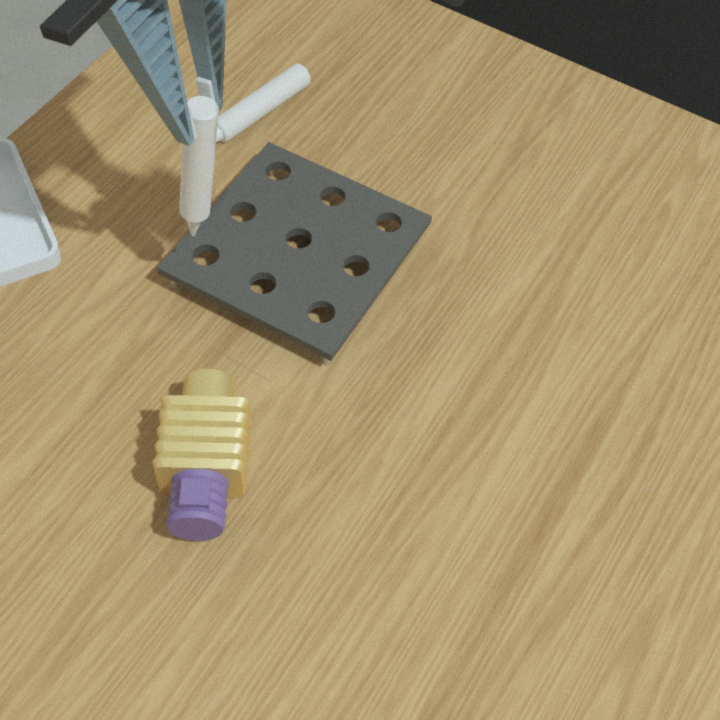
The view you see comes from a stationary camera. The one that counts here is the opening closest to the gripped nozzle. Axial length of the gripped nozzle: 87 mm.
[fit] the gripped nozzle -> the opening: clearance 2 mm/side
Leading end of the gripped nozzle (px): (192, 234)
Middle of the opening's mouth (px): (206, 254)
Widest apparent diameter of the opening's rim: 27 px
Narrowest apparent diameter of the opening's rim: 21 px
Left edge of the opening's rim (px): (192, 256)
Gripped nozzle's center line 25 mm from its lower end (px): (195, 201)
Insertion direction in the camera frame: [-0.05, 0.56, 0.83]
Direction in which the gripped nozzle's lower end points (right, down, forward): [-0.17, 0.55, 0.81]
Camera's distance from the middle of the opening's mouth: 58.6 cm
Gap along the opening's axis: 25 mm
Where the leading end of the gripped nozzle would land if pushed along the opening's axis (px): (197, 266)
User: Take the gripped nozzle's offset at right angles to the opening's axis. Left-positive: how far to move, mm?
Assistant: -5 mm
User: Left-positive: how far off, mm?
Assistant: 5 mm
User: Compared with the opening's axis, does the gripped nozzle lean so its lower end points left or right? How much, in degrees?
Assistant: Left, 7.2 degrees
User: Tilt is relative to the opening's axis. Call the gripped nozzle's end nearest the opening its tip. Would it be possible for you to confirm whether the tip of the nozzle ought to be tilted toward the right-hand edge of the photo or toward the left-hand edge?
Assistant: It ought to be tilted toward the right-hand edge.
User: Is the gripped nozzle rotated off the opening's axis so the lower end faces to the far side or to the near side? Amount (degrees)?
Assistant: Far side, 1.4 degrees
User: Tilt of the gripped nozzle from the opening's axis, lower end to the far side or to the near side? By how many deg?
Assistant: Far side, 1.4 degrees
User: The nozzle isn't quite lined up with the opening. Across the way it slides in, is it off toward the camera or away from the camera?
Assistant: toward
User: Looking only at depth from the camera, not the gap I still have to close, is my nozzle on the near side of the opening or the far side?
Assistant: It's on the near side.
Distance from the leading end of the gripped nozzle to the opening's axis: 8 mm
